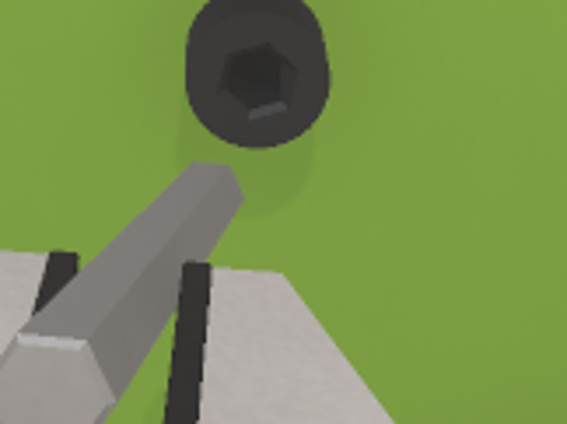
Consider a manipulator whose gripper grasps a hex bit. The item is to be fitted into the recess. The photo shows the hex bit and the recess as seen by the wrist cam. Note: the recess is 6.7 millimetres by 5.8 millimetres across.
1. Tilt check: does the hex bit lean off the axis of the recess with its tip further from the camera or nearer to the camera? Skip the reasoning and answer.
further
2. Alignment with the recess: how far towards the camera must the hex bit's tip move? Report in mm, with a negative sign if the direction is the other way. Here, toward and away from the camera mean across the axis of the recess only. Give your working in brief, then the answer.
Tip at [209, 194], recess at [258, 81]
Gap along the axis ≈ 20.3 mm
Pushed straight in, it lands at [209, 106]
Its miss has a component of 23.3 px further from the camera
Scale that way ≈ 9.58 px/mm
Offset = 23.3 / 9.58 = 2.4 mm
Final answer: 2.4
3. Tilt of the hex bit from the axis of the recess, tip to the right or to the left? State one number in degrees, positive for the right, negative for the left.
5
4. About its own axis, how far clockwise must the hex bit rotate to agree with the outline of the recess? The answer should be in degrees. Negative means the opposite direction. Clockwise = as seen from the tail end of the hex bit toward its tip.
-21
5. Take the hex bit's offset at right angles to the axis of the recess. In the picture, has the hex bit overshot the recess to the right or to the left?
It has overshot to the left.
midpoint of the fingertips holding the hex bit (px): [129, 301]
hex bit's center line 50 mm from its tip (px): [127, 296]
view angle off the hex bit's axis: 9 degrees
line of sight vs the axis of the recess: 21 degrees
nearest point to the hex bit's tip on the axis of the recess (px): [264, 166]
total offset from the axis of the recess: 5.5 mm
